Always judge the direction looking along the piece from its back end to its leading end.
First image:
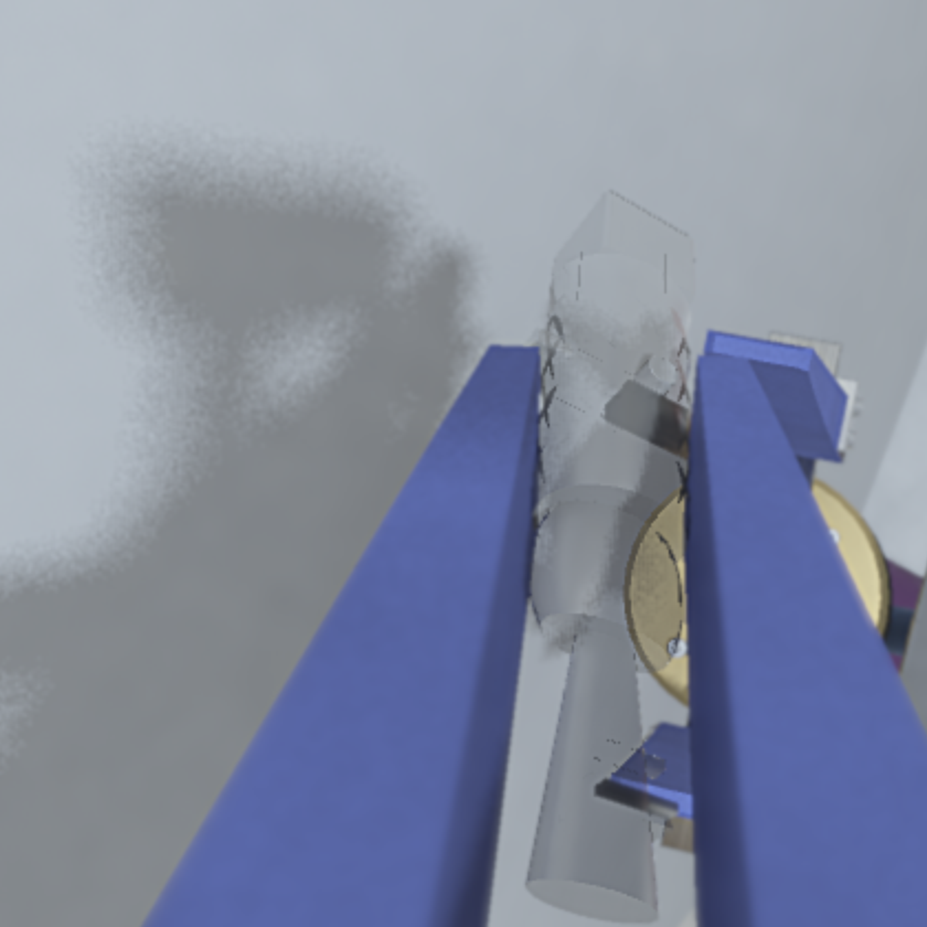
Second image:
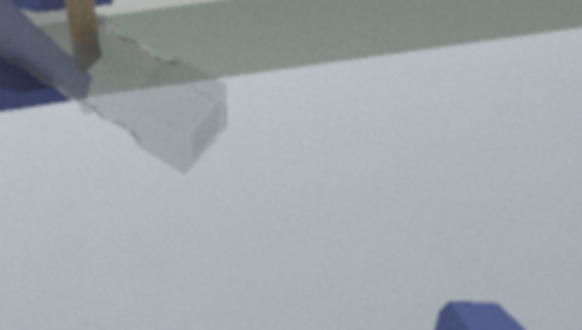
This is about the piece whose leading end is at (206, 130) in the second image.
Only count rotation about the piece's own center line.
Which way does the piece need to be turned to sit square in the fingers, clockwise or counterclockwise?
Counterclockwise
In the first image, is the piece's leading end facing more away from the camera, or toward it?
Away
